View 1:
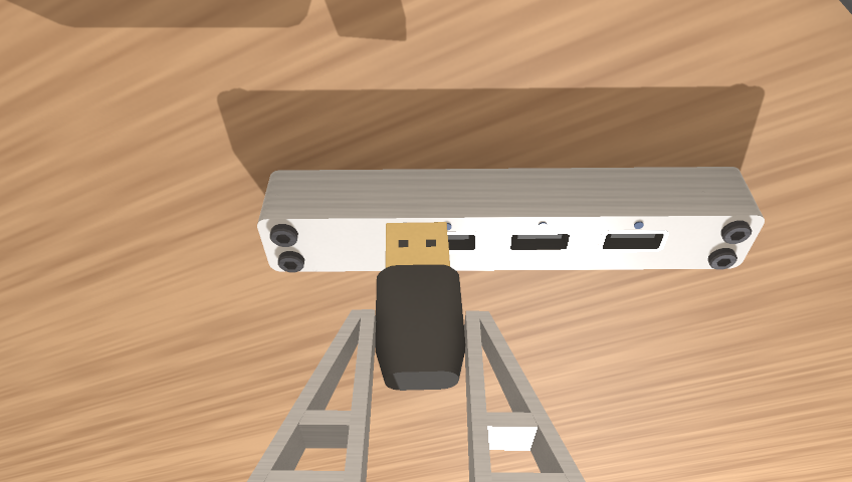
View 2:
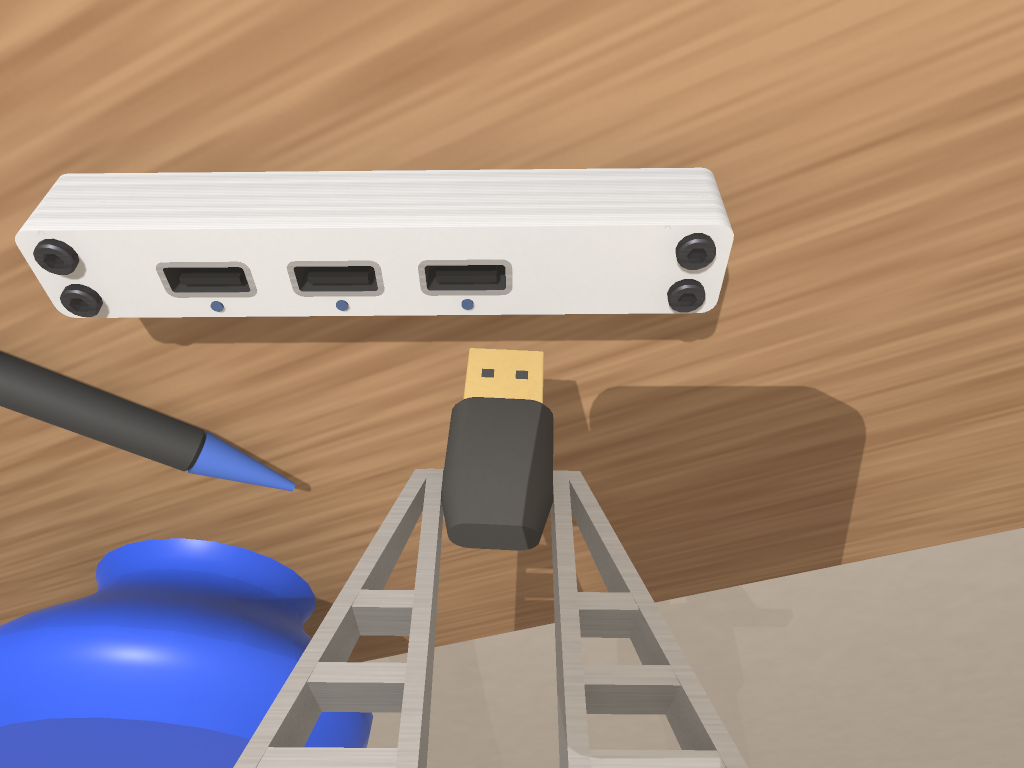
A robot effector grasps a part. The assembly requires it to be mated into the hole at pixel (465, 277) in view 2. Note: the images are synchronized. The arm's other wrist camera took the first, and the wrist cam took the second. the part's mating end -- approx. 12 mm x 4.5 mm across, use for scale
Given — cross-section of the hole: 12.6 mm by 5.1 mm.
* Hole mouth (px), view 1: [446, 242]
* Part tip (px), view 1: [416, 229]
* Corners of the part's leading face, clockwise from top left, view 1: [385, 222], [446, 221], [445, 236], [386, 237]
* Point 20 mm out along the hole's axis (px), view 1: [448, 317]
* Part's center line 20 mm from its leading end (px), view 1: [419, 312]
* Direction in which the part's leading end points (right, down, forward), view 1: [-0.04, -0.75, 0.66]
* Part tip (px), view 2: [506, 358]
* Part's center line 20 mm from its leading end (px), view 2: [499, 455]
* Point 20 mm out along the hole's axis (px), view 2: [459, 369]
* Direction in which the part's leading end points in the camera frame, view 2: [0.04, -0.72, 0.69]
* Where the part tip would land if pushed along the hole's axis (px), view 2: [506, 330]
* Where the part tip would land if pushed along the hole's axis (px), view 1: [416, 205]
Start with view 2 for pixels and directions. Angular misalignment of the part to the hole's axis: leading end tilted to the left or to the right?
Right
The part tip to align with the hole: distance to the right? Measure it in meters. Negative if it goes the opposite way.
-0.0069
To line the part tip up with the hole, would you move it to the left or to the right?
Left
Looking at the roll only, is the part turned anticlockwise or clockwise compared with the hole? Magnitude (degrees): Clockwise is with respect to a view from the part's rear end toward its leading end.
2 degrees clockwise
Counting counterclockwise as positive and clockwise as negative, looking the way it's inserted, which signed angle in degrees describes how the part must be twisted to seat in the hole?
2°
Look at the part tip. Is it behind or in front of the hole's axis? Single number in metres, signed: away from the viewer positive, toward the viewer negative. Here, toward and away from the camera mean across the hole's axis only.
+0.0110
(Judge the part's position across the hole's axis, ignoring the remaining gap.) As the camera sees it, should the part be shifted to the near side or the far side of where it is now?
the near side
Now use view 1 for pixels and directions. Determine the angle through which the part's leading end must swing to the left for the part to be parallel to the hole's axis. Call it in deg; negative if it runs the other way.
-3
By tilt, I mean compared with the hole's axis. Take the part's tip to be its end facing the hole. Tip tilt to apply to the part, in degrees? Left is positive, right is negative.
-3°
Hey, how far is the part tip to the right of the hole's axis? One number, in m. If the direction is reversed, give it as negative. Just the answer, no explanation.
-0.0064
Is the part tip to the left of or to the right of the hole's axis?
Left
